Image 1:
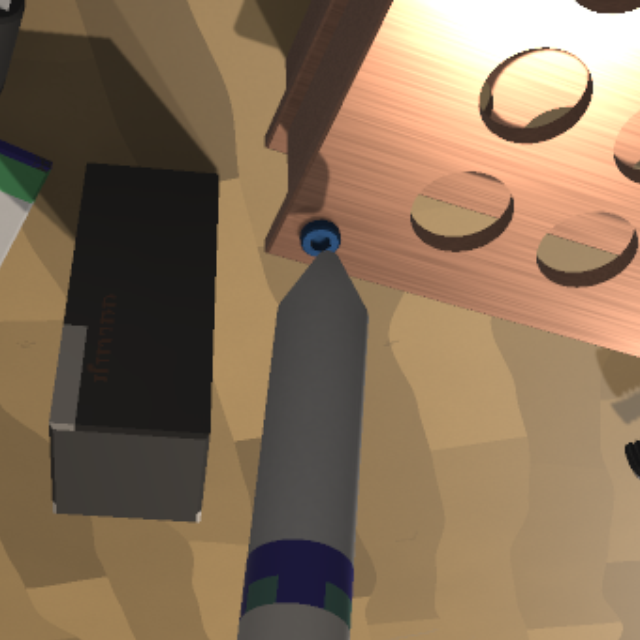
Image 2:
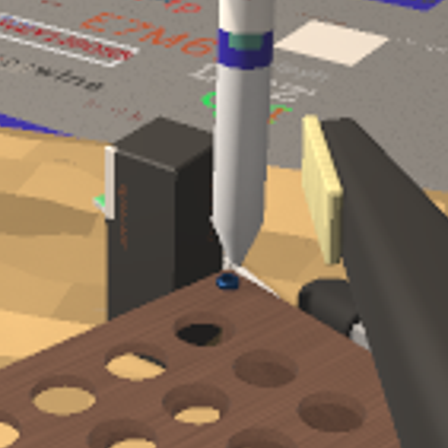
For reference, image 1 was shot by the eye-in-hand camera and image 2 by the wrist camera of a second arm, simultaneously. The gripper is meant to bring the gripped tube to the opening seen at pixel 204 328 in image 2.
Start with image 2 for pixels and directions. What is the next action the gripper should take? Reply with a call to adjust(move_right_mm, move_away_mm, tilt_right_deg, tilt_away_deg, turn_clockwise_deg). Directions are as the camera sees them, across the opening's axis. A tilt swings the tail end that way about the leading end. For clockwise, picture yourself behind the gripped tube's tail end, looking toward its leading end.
adjust(-6.1, -15.9, 0, -6, 0)
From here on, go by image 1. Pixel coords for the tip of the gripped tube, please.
(327, 258)
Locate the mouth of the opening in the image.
(462, 212)
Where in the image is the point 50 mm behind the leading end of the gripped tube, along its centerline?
(295, 616)
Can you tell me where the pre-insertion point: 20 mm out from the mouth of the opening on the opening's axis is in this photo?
(479, 326)
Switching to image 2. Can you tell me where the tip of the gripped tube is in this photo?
(236, 262)
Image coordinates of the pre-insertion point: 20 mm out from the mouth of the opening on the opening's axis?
(207, 244)
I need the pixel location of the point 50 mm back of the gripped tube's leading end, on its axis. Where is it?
(246, 34)
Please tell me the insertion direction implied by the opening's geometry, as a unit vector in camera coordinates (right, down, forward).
[0.02, 0.86, 0.51]
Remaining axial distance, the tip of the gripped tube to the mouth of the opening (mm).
6.6 mm
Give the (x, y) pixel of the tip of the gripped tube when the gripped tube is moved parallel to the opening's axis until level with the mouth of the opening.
(235, 288)
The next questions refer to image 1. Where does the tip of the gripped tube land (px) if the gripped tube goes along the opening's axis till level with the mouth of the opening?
(326, 223)
